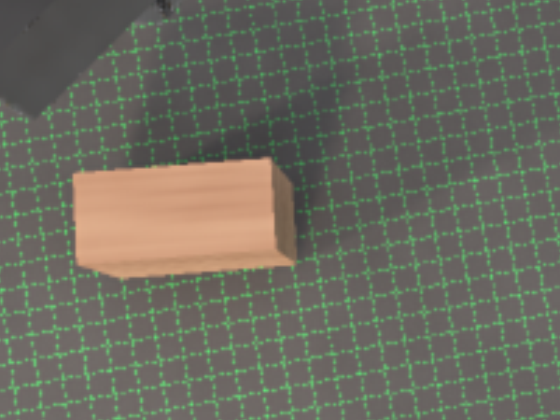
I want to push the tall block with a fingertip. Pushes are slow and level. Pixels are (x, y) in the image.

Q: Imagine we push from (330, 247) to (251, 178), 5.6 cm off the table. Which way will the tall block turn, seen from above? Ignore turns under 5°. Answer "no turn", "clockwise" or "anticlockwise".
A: anticlockwise
